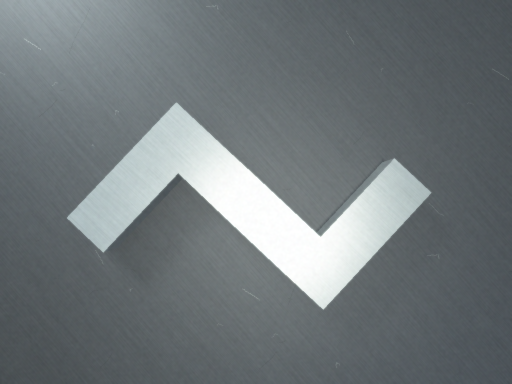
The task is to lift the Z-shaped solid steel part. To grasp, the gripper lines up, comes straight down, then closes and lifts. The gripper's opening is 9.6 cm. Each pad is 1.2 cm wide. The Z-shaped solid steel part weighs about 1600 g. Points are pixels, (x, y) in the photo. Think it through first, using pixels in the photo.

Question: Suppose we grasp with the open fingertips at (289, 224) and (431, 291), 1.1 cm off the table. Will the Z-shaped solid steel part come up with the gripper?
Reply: Way in: a finger hits the Z-shaped solid steel part at (285, 233).
Answer: No
